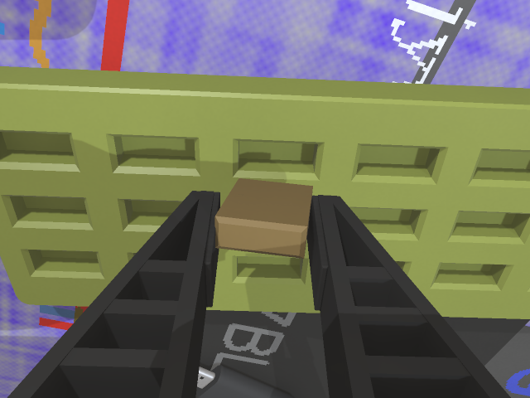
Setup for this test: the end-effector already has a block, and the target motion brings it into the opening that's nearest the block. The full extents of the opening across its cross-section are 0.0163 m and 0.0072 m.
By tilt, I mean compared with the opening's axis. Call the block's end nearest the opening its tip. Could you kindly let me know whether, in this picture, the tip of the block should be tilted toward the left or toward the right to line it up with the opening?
The tip should be tilted toward the left.

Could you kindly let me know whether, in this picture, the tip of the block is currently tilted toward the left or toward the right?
The tip is tilted toward the right.

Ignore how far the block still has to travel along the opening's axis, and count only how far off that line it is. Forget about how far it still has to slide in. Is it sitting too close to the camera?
No

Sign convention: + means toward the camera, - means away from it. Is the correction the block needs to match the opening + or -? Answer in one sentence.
The correction is +.

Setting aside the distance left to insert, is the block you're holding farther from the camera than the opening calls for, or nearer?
Farther

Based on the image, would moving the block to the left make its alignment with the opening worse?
Yes

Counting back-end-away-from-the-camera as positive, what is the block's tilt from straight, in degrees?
-17 degrees

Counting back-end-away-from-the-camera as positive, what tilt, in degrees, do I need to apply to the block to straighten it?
17 degrees
